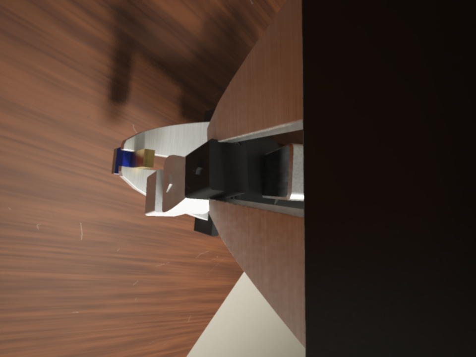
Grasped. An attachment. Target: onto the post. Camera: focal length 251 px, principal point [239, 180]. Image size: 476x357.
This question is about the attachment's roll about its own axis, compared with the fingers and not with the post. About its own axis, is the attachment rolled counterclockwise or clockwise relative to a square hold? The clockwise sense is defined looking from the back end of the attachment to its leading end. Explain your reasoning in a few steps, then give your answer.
Across its leading end, its midline runs from [160, 216] to [162, 178]
Square in the fingers, that would run from [163, 215] to [159, 177]
So it's rolled about 9° clockwise
=> clockwise
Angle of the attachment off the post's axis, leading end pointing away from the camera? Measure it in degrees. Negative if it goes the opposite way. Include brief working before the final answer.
Leading end at [161, 196]
50 mm back along its center line: [213, 173]
If it were straight, that would be at [212, 208]
The difference has a component of 1.0 px away from the camera
At about 2.72 px/mm, that's 1.0 / 2.72 = 0.4 mm
Its back end leans asin(0.4 / 50) = 0° that way
=> 0
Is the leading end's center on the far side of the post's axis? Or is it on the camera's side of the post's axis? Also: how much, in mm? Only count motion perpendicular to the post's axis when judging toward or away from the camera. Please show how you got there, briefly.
Leading end at [161, 196], post at [149, 158]
Gap along the axis ≈ 3.1 mm
Pushed straight on, it lands at [159, 196]
Its miss has a component of 12.2 px away from the camera
Scale that way ≈ 2.08 px/mm
Offset = 12.2 / 2.08 = 5.9 mm
=> far side, 5.9 mm
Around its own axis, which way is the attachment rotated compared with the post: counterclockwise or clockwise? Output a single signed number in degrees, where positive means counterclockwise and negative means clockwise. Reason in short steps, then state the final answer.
Across its leading end, its midline runs from [160, 216] to [162, 178]
Matched to the post, that would run from [160, 216] to [161, 178]
So it's rolled about 1° clockwise
=> -1
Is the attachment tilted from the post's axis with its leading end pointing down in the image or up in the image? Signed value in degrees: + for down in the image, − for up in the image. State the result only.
13
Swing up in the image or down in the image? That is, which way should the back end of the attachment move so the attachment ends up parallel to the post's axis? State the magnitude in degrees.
down, 13°
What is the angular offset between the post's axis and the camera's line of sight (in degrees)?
16°
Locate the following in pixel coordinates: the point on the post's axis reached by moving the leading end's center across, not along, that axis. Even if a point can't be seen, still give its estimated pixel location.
[150, 158]
